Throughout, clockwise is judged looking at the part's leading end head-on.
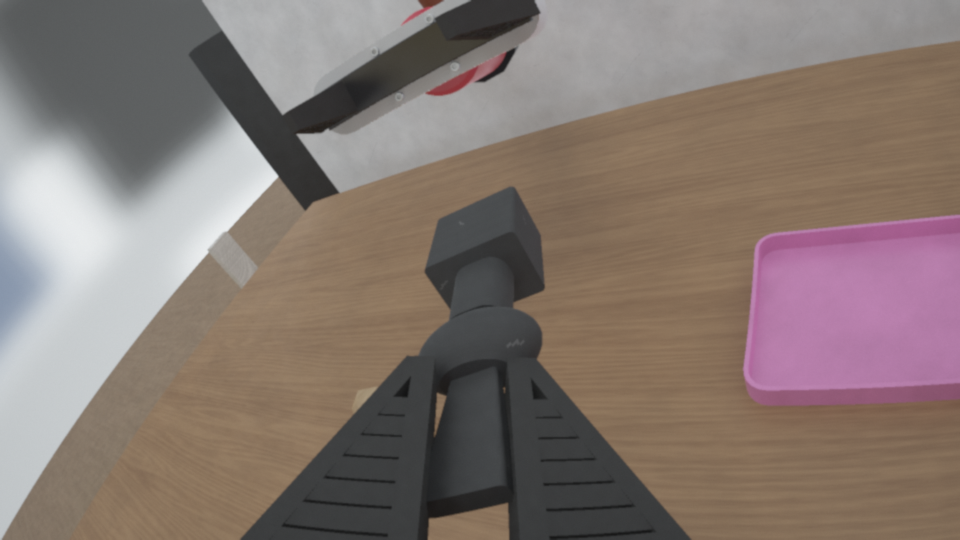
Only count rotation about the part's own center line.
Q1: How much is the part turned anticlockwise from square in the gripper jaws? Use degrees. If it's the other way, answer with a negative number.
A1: -29

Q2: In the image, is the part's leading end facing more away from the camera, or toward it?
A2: Away

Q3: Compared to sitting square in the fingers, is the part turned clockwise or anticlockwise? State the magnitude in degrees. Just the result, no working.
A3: 29° clockwise
